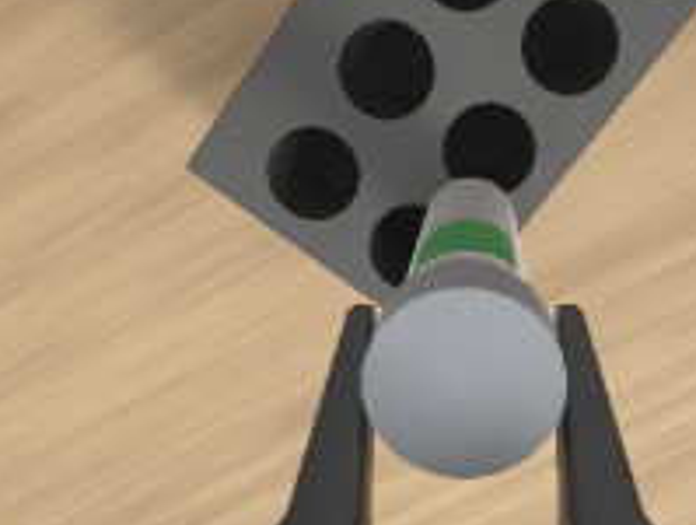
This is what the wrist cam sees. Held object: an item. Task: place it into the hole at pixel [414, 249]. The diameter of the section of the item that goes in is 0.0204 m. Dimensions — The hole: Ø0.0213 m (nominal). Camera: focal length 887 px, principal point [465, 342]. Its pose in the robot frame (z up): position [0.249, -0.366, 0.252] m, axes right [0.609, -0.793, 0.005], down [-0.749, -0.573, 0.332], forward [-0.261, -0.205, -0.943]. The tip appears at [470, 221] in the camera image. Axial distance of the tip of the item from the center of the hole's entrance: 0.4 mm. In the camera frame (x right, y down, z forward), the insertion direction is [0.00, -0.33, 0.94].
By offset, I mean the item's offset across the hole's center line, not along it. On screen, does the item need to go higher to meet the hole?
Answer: No
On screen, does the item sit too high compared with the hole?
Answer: Yes
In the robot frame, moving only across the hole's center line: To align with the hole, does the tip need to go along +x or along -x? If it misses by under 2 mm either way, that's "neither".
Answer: -x
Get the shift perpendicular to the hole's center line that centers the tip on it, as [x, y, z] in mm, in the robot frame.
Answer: [-13.3, 6.4, 0.0]
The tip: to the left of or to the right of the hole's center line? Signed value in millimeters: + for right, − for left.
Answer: 13
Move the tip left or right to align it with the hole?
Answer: left
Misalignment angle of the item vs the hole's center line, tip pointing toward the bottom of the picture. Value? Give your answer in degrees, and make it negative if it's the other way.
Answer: 1
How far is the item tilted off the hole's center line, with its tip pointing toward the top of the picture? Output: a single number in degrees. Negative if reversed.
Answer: -1
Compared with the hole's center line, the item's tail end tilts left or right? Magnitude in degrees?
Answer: left, 1°
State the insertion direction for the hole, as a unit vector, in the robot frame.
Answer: [0.00, 0.00, -1.00]
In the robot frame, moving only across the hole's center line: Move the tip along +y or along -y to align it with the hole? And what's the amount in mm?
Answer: +y, 6 mm
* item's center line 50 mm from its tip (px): [468, 274]
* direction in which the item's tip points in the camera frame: [0.01, -0.32, 0.95]
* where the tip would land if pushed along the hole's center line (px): [470, 220]
